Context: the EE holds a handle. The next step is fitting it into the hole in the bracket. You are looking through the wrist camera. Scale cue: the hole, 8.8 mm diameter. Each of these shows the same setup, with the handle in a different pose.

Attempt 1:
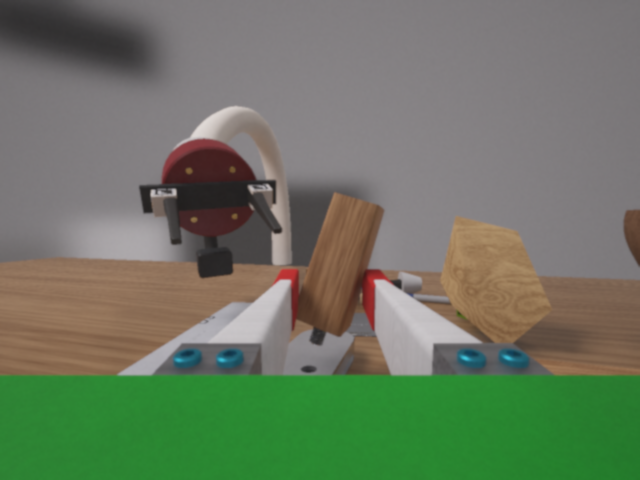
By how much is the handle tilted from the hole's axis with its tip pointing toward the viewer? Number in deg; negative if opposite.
-2

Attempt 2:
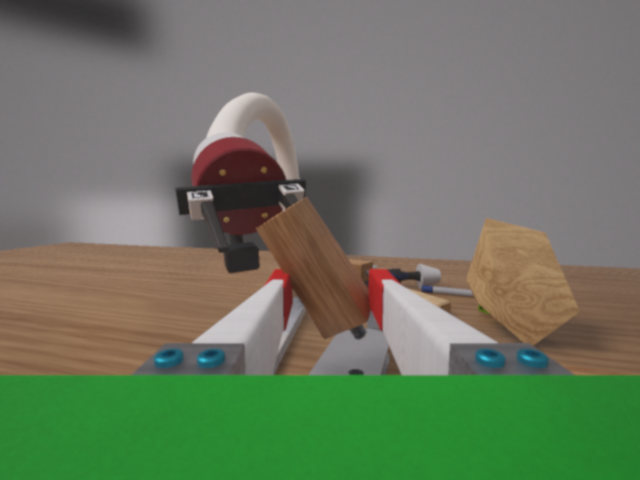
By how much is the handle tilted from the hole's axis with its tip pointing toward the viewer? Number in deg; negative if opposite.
-7

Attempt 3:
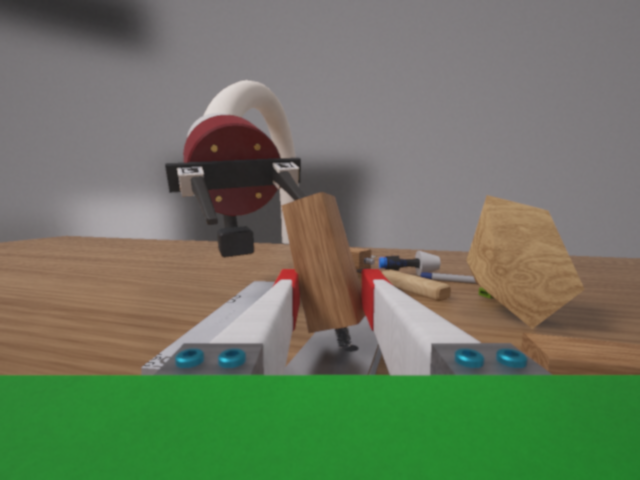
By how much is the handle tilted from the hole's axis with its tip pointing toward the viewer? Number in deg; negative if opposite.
9

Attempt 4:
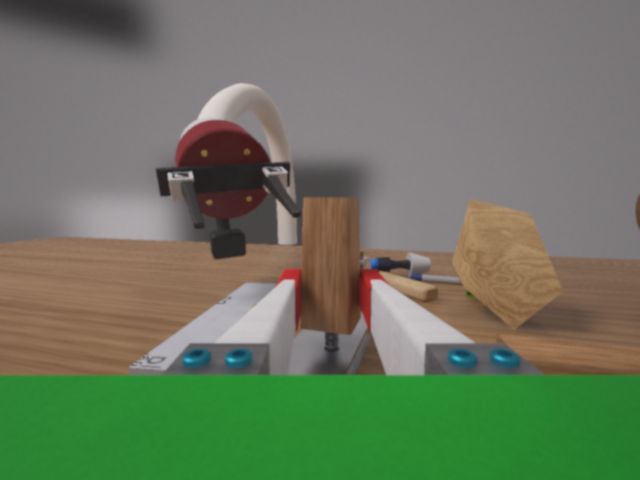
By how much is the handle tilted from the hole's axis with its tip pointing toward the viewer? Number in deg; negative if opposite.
0

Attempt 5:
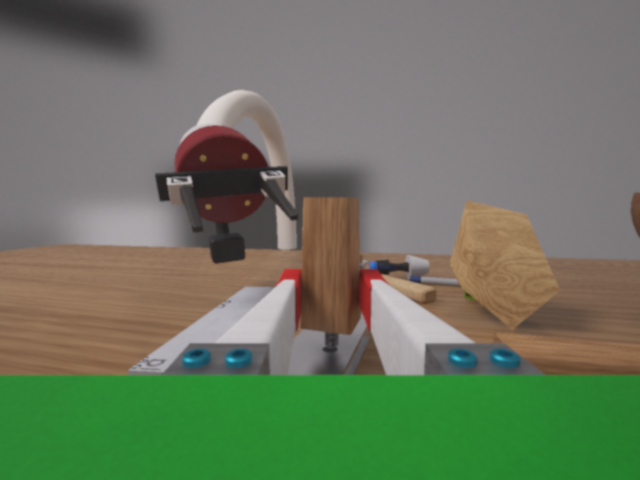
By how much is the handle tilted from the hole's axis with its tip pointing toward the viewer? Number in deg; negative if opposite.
-1

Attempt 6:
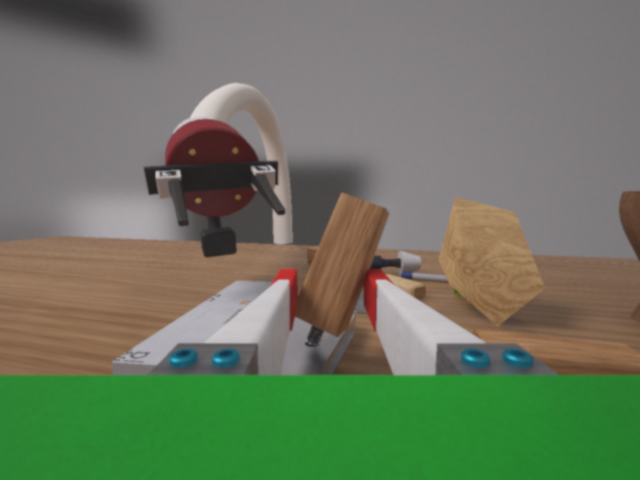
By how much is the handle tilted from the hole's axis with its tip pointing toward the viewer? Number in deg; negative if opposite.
3

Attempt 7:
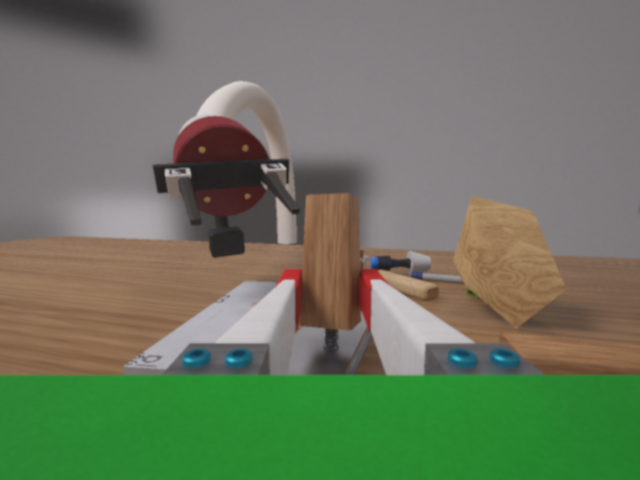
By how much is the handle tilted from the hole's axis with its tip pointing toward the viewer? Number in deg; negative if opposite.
10
